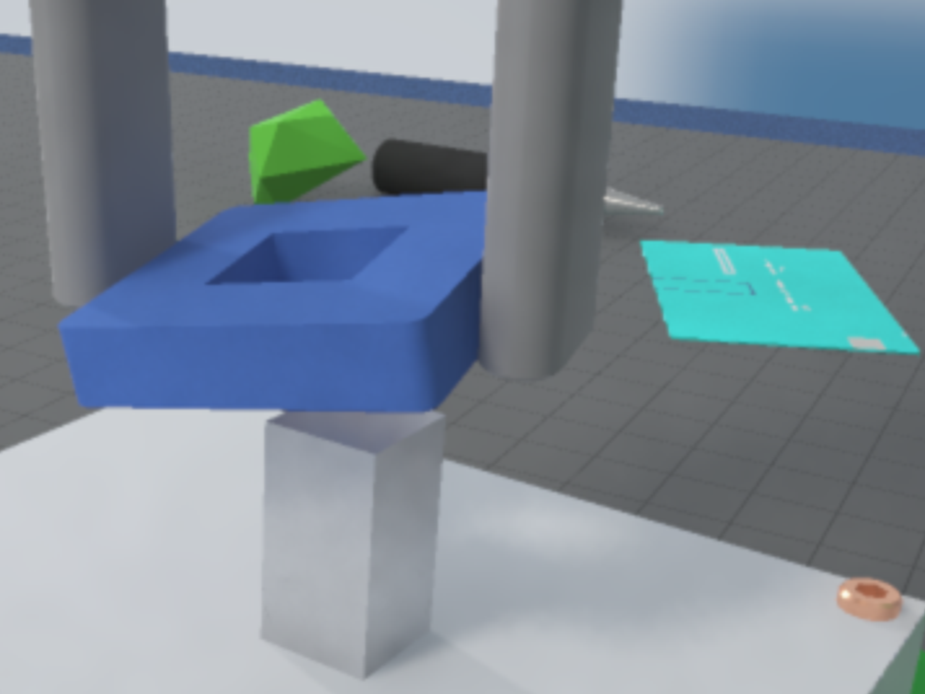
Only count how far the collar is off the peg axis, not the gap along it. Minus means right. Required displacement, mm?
-3.7 mm
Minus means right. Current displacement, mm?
3.7 mm
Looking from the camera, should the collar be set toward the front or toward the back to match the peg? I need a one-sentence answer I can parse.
It should be set toward the front.
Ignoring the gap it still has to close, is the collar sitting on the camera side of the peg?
No
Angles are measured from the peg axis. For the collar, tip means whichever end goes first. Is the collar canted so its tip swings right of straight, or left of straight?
Right
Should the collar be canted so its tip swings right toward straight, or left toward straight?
Left
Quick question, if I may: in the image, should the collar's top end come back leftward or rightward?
It should come back 12° rightward.
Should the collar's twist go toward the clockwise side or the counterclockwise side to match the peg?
clockwise
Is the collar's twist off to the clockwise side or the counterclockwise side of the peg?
counterclockwise
